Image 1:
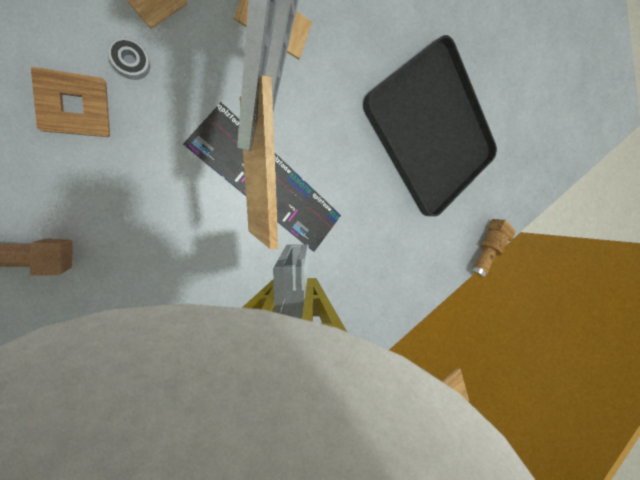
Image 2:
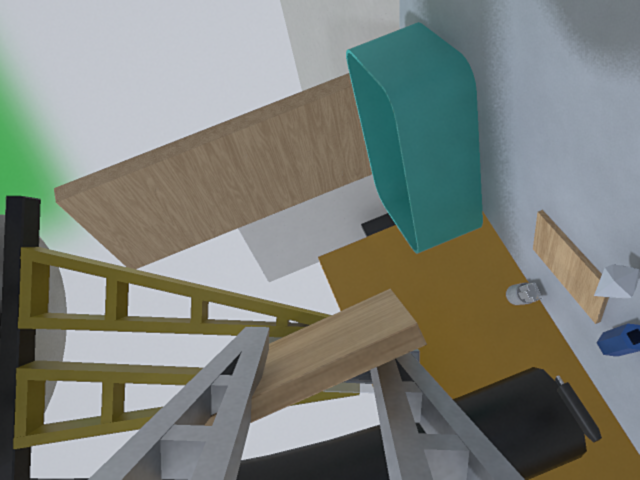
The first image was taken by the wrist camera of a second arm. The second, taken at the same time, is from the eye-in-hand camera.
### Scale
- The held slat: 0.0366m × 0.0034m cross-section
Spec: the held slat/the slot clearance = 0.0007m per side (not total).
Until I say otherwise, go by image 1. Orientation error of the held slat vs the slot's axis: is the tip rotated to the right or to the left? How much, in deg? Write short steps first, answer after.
Tip at (261, 239)
30 mm back along its center line: (258, 172)
If it were straight, that would be at (259, 172)
The difference has a component of 0.9 px to the left
At about 2.34 px/mm, that's 0.9 / 2.34 = 0.4 mm
Its tail end leans asin(0.4 / 30) = 1° that way, so its tip points to the right
Answer: 1 degree right
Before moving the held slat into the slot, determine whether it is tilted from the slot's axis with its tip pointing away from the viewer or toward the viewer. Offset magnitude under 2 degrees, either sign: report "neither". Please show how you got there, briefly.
If it were straight, the held slat would be seen about 80° from end-on
It's seen about 76° from end-on
Its tail end leans 80 - 76 = 4° toward the viewer, so its tip points away from the viewer
Answer: Away
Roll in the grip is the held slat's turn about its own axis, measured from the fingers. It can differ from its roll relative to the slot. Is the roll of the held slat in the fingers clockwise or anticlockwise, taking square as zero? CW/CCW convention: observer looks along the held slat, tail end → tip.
Anticlockwise
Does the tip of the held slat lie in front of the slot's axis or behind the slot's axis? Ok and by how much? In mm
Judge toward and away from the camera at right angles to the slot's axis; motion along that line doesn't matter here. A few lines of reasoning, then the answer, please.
Image 1: tip at (261, 239), slot at (293, 253)
Image 2: tip at (330, 323), slot at (337, 370)
Let g be the gap along the axis, d the offset away from image 1's camera, and s the offset to the right in image 1
s ≈ -14.5 mm
In image 1 it looks 7.0 mm out along the axis: 0.97 g + 0.23 d + 0.01 s = 7.0
In image 2 it looks -0.5 mm across the axis (right is positive): 1.0 d - 0.01 s = -0.5
Solving: g = 7.5 mm, d = -0.6 mm
Answer: 0.6 mm in front
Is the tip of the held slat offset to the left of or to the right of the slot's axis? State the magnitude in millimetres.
14.5 mm left
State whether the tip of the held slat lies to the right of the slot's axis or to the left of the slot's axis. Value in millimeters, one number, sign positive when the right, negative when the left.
-14.5
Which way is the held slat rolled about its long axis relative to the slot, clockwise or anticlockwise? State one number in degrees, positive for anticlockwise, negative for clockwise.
+27
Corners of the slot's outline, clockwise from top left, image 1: (292, 245), (301, 245), (295, 264), (283, 264)
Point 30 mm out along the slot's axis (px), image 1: (292, 189)
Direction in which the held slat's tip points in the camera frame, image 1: [0.00, 0.97, 0.25]
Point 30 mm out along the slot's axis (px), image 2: (341, 402)
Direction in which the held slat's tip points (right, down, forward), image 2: [0.07, 0.01, 1.00]
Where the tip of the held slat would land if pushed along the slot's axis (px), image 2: (329, 319)
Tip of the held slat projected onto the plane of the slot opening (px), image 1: (262, 255)
